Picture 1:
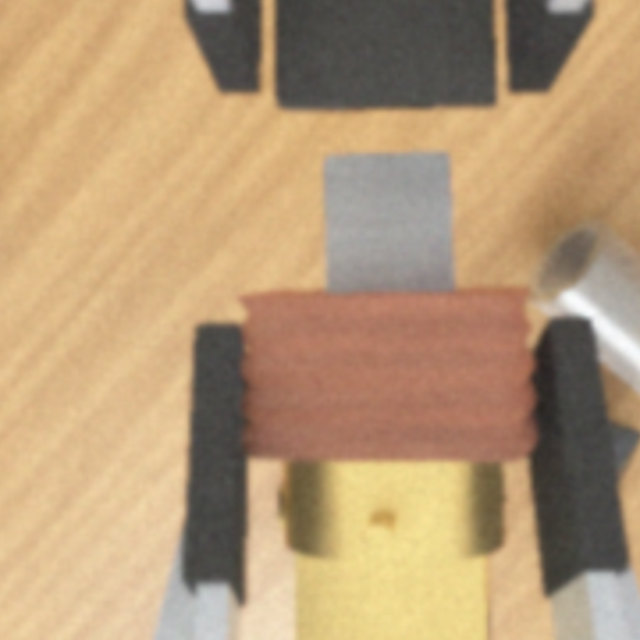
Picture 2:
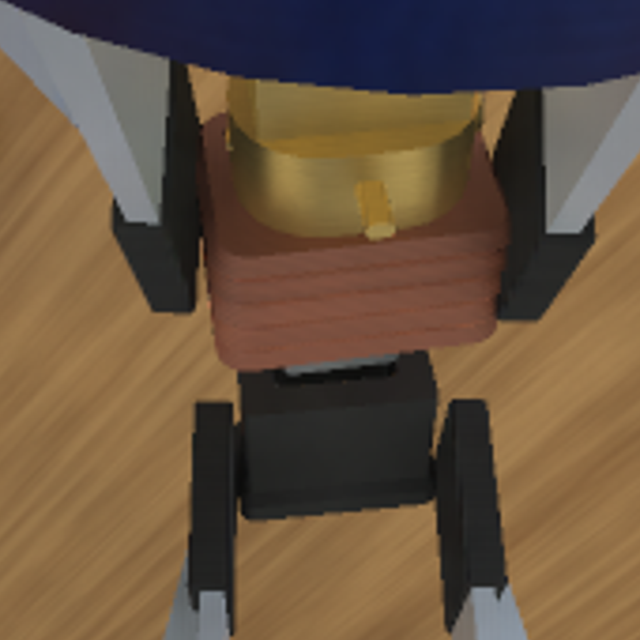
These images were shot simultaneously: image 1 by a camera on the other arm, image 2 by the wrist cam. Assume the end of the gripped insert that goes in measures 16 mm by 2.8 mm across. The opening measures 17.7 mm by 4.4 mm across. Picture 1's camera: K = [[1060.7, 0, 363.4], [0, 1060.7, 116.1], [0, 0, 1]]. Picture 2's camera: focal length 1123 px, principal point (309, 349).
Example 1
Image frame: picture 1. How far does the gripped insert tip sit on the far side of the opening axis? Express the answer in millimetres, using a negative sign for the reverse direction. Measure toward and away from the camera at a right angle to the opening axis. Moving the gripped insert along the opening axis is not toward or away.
-4.0

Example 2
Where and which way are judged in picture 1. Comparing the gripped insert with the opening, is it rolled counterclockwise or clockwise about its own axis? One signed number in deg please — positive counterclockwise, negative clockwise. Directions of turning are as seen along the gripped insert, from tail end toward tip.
2

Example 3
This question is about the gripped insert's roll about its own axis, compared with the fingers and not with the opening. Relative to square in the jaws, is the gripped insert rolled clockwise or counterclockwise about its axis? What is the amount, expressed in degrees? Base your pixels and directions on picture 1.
11 degrees counterclockwise

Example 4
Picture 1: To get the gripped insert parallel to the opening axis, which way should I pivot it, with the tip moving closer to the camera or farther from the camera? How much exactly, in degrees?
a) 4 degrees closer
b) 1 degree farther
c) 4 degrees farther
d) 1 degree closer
a

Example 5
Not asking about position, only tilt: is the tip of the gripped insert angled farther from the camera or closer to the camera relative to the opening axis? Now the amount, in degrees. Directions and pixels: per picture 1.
4 degrees farther

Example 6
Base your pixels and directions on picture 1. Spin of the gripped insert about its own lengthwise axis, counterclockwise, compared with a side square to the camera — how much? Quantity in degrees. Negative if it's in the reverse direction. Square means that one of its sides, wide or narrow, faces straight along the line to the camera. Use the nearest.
6
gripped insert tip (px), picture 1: (387, 153)
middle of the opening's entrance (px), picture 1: (389, 107)
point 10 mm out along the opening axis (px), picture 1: (390, 184)
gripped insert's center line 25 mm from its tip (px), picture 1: (391, 355)
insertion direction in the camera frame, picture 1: [-0.02, -1.00, 0.05]
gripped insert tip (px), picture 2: (340, 360)
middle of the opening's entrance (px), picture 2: (335, 369)
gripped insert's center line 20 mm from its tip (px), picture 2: (345, 262)
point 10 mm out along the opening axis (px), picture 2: (336, 320)
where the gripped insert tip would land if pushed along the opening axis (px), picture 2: (339, 389)
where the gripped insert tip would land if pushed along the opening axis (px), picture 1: (386, 105)

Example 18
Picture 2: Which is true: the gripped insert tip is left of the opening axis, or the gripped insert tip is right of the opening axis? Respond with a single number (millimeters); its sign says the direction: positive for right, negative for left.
0.7
